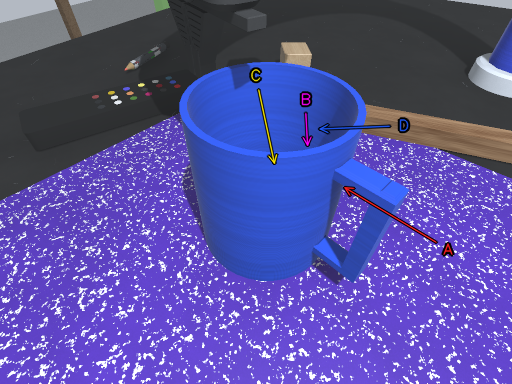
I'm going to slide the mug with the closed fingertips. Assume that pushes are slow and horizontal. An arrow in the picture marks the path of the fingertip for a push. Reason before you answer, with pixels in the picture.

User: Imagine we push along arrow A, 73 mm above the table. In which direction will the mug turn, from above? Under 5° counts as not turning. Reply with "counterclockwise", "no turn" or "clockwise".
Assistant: Center of mass: (274, 188)
Path: (436, 242) to (345, 187)
Looking along the push, its line passes 1 mm right of the center of mass.
That leaves almost no lever to turn it.
Answer: no turn
